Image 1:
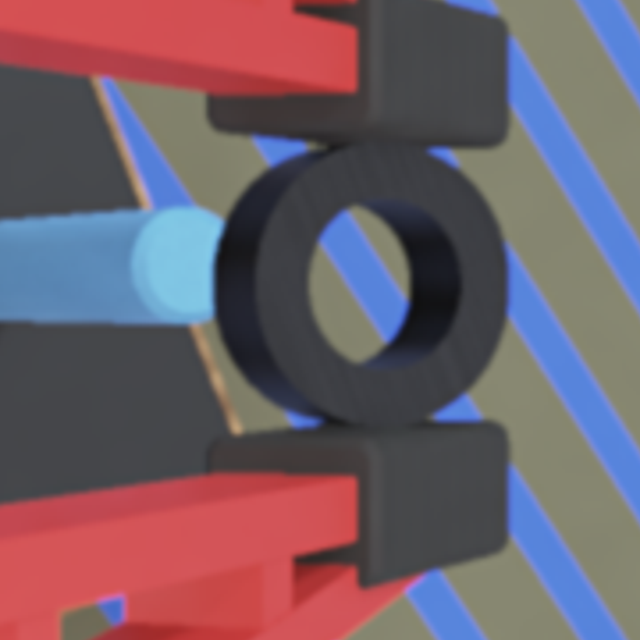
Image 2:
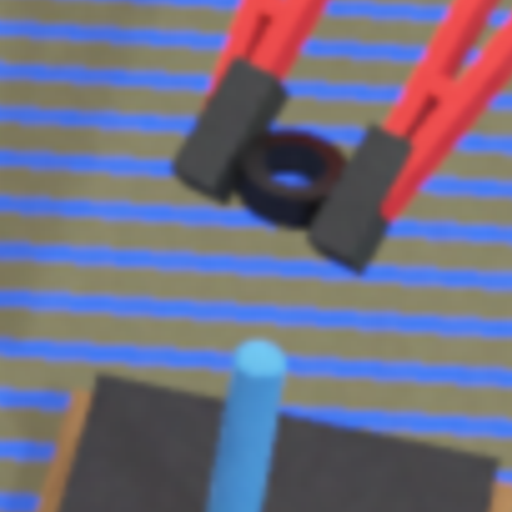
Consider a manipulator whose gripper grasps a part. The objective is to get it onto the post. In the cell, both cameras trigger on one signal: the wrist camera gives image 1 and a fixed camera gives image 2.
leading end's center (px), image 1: [336, 284]
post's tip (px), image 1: [191, 265]
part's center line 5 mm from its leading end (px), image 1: [375, 284]
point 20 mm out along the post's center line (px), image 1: [318, 262]
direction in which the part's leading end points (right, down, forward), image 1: [-0.49, 0.00, 0.87]
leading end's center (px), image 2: [289, 196]
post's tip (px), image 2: [260, 355]
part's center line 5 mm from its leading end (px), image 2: [294, 170]
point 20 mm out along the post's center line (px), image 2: [278, 257]
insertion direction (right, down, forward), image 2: [-0.06, 0.77, 0.64]
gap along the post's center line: 29.0 mm
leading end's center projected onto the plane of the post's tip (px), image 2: [264, 340]
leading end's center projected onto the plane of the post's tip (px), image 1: [147, 286]

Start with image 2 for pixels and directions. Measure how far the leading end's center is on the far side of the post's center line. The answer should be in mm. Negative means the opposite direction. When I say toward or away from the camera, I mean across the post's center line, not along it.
3.5

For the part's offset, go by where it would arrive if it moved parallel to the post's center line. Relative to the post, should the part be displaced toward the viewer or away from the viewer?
Toward the viewer

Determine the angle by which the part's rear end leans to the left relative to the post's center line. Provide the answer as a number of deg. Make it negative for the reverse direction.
0

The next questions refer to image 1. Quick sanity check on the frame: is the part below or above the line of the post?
Below

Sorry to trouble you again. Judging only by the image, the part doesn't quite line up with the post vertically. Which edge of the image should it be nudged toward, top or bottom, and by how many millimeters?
Top, 1.4 mm
